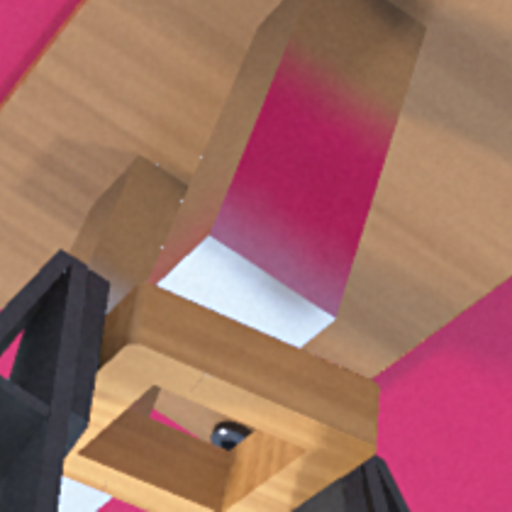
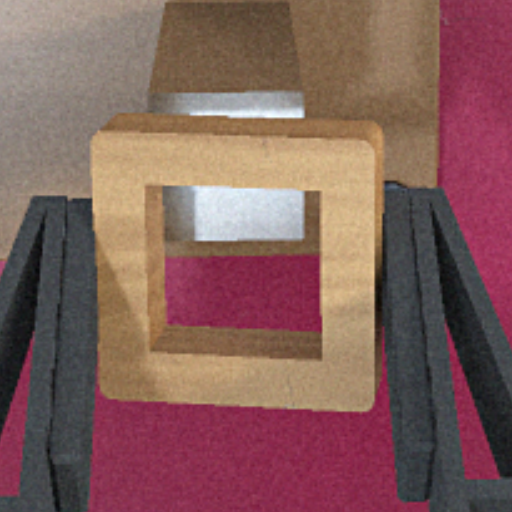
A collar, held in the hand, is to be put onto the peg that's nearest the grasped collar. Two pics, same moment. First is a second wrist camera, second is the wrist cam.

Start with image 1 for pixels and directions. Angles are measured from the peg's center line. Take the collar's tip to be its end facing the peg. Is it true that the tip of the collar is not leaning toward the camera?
No
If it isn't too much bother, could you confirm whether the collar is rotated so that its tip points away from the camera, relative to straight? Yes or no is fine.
No
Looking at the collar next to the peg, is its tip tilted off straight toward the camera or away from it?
Its tip is tilted off toward the camera.
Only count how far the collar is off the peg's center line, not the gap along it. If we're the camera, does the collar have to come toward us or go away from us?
away from us
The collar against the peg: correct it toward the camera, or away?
away
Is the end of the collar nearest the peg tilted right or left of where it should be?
left
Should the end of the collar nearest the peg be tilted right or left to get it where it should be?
right
